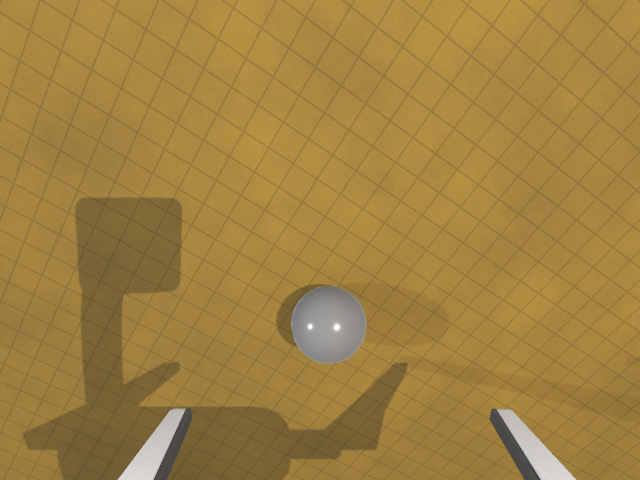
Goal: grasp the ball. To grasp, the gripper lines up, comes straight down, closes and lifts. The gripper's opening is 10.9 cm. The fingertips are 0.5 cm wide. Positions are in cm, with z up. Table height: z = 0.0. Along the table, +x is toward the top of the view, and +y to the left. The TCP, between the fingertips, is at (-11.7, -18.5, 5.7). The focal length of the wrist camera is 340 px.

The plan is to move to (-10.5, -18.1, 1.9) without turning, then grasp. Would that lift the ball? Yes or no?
Yes

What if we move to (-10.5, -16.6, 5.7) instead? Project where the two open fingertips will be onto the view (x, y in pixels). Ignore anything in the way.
(133, 388) and (441, 388)

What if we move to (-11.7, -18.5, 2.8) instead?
(215, 359) and (458, 360)

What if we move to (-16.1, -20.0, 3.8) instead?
(249, 453) and (485, 453)

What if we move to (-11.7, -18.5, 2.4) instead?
(216, 353) and (454, 354)

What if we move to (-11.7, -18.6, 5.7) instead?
(193, 412) and (491, 413)

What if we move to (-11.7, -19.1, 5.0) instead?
(214, 398) and (497, 398)

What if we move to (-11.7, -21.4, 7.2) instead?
(266, 449) and (600, 449)

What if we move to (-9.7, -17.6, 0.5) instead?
(204, 295) and (426, 296)
